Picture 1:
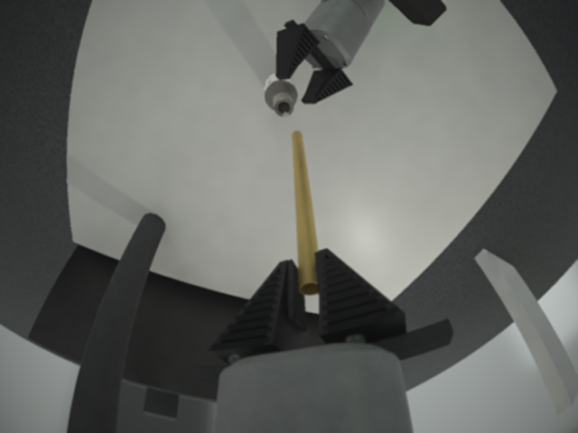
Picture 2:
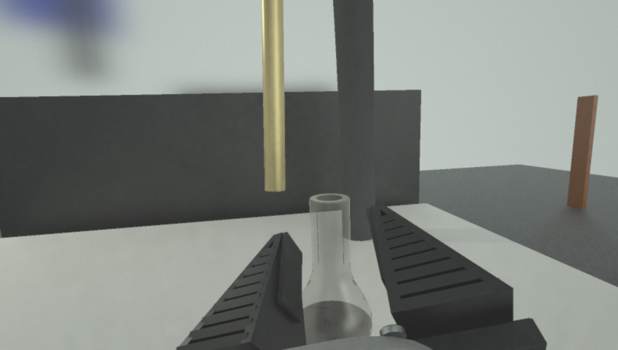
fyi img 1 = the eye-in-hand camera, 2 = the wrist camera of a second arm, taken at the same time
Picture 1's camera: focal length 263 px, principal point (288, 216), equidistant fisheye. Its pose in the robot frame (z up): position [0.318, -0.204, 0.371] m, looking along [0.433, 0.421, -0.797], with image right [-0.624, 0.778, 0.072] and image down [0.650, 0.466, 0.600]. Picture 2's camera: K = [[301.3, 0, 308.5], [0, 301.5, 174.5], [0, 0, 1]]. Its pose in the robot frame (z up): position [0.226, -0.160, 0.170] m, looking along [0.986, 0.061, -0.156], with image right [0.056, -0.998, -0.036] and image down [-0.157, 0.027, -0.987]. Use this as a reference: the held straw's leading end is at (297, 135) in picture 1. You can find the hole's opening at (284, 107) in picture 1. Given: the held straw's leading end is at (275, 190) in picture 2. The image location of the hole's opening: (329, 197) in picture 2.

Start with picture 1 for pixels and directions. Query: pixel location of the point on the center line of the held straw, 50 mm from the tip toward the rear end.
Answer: (299, 159)
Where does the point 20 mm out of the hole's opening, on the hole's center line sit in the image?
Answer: (285, 113)
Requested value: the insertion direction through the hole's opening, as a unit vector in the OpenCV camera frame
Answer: [-0.07, -0.60, 0.80]
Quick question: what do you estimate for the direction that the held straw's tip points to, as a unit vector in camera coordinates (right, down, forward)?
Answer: [-0.01, -0.63, 0.78]
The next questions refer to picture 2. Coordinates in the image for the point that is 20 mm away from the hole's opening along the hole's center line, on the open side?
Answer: (328, 151)
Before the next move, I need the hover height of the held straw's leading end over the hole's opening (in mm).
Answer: 1.2 mm
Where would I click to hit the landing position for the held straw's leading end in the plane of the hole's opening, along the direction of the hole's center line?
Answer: (275, 192)
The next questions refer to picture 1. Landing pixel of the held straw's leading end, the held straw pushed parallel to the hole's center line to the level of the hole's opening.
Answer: (296, 135)
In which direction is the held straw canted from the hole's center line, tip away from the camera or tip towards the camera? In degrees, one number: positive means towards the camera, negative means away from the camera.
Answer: 1
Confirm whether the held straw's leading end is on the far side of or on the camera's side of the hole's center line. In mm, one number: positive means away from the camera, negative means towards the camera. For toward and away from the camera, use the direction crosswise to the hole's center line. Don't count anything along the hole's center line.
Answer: 28.7
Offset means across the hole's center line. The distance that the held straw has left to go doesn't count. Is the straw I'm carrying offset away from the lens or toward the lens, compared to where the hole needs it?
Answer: It's offset away from the lens.
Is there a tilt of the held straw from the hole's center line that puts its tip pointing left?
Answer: No
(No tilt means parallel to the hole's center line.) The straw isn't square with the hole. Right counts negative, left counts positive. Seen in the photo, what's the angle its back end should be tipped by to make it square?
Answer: -4°
